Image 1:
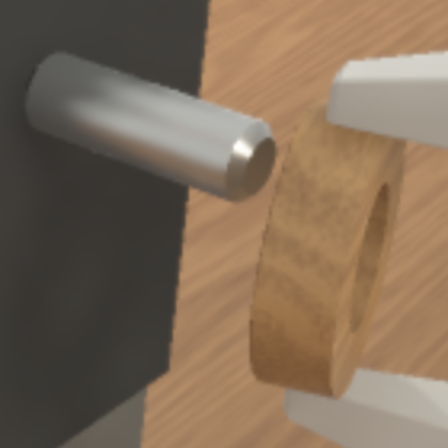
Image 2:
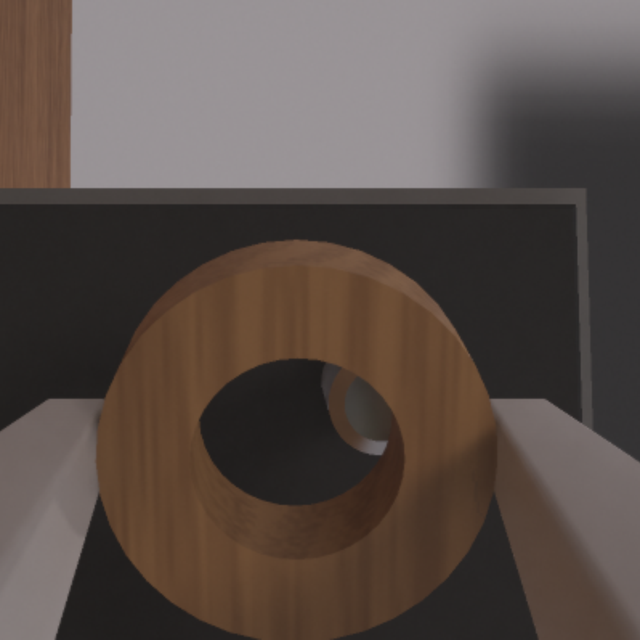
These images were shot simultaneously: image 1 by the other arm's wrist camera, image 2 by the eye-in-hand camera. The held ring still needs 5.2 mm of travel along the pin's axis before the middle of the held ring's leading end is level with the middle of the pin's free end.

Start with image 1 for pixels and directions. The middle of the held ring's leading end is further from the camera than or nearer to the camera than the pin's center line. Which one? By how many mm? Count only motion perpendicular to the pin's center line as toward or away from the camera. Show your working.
Leading end at [289, 241], pin at [260, 166]
Gap along the axis ≈ 5.2 mm
Pushed straight on, it lands at [254, 228]
Its miss has a component of 16.8 px further from the camera
Scale that way ≈ 3.46 px/mm
Offset = 16.8 / 3.46 = 4.9 mm
Answer: 4.9 mm further
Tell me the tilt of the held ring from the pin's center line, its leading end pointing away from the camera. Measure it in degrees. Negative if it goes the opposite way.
-14
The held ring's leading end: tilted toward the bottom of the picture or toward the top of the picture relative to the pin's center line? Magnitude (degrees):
9° down
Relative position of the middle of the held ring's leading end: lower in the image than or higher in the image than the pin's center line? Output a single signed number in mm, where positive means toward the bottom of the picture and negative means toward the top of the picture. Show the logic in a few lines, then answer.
Leading end at [289, 241], pin at [260, 166]
Gap along the axis ≈ 5.2 mm
Pushed straight on, it lands at [254, 228]
Its miss has a component of 59.9 px toward the bottom of the picture
Scale that way ≈ 8.06 px/mm
Offset = 59.9 / 8.06 = 7.4 mm
Answer: +7.4
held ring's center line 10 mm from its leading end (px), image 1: [369, 258]
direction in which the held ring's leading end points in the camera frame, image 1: [-0.92, -0.22, 0.33]
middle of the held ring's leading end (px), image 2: [295, 416]
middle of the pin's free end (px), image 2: [380, 404]
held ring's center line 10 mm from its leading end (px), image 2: [297, 460]
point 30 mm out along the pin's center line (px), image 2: [414, 444]
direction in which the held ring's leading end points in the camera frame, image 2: [-0.02, -0.19, 0.98]
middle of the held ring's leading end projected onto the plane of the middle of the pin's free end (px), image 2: [295, 410]
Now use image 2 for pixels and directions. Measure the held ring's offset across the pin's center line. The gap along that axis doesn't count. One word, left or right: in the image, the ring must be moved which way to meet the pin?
right
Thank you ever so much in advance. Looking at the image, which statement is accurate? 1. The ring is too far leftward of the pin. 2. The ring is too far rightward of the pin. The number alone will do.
1
